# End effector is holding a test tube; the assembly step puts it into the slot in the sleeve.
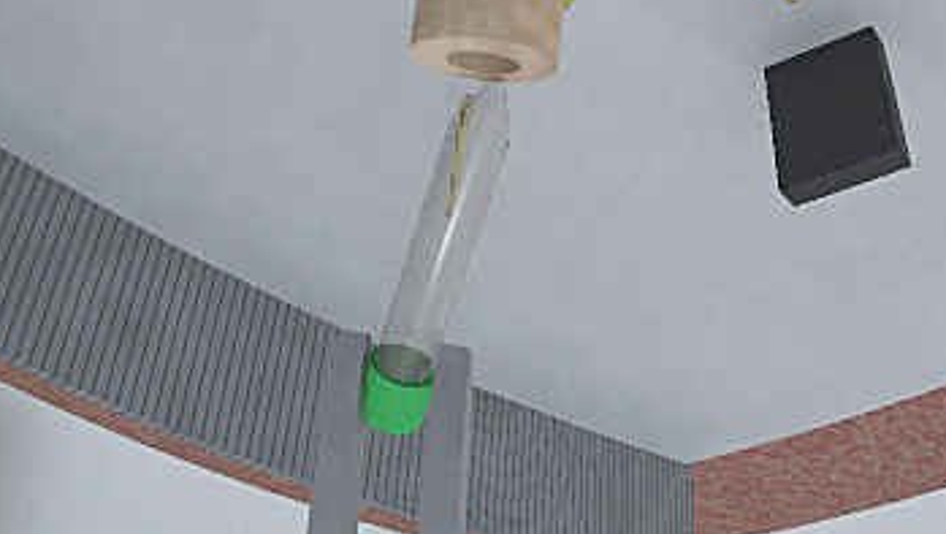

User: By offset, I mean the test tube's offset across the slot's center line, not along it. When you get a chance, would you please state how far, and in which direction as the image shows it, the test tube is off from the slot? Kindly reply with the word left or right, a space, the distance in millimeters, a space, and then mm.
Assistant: right 2.7 mm
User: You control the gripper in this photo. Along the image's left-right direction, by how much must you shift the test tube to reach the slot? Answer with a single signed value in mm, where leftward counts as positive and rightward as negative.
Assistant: +2.7 mm
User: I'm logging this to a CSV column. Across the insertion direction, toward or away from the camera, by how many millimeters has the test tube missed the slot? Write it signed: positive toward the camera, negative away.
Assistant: -5.6
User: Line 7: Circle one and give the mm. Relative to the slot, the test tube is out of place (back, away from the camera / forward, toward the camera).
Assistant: Back, away from the camera, 5.6 mm
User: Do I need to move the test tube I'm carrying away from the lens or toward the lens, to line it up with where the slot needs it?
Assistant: I need to move it toward the lens.
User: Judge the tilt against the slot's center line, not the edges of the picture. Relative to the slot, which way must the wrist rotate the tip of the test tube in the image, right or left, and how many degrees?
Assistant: Left, 11 degrees
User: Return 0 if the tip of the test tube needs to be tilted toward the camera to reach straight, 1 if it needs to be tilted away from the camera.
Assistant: 1
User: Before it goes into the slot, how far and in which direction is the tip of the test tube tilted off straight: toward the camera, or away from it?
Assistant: 33° toward the camera
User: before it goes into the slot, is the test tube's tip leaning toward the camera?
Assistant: yes
